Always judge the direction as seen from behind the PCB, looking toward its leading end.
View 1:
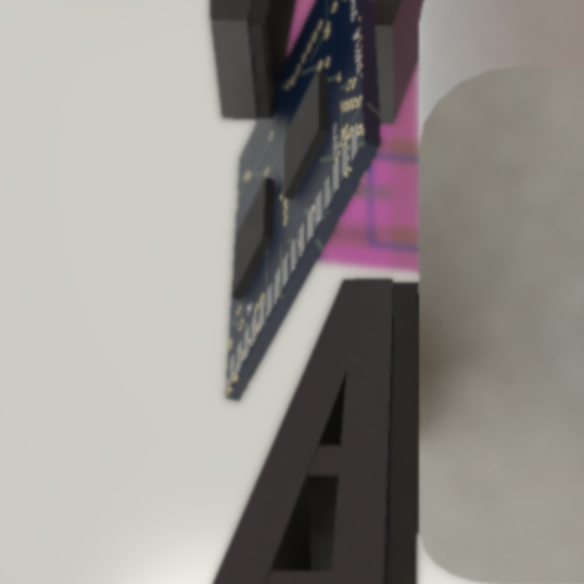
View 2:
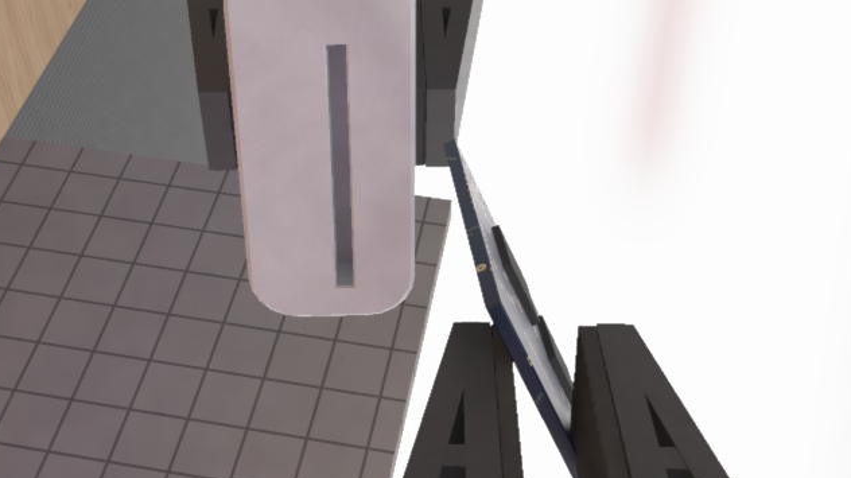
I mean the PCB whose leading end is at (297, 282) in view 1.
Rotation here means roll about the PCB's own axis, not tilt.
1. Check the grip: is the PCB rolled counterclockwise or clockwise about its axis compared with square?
counterclockwise
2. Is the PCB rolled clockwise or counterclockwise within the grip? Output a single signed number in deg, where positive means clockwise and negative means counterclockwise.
-24
